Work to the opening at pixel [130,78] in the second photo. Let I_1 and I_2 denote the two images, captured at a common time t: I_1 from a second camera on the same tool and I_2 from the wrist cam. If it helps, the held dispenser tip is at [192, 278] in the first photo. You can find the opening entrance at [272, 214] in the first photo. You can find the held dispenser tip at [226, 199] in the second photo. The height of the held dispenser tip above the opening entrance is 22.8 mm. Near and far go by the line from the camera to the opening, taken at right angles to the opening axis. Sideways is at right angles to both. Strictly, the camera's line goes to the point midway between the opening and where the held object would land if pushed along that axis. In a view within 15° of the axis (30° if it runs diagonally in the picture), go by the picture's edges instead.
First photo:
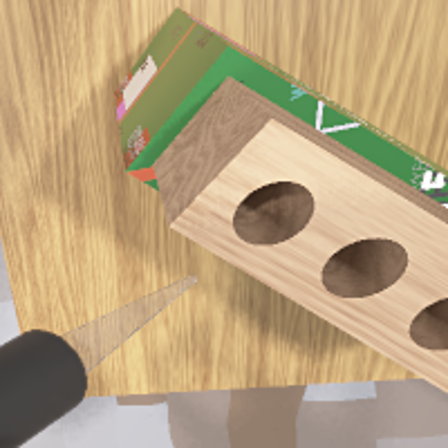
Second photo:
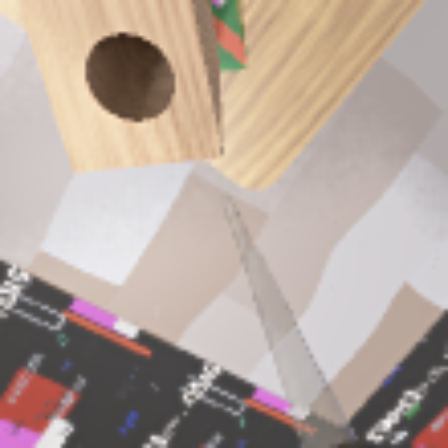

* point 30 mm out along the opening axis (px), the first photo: [310, 272]
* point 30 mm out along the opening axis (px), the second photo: [123, 162]
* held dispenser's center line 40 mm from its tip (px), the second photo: [313, 406]
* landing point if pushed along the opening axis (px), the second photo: [223, 136]
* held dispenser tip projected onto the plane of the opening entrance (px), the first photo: [180, 237]

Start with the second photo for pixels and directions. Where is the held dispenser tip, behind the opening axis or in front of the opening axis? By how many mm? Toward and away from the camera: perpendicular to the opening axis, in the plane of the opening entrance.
behind, 8.2 mm

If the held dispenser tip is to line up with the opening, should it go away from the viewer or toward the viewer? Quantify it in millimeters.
toward, 8.2 mm

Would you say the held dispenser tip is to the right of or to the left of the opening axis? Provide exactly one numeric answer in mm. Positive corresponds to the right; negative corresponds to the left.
16.3

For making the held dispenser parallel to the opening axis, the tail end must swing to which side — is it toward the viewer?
yes

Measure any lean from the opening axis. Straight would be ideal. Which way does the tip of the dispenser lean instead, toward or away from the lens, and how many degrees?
Toward the lens, 26°
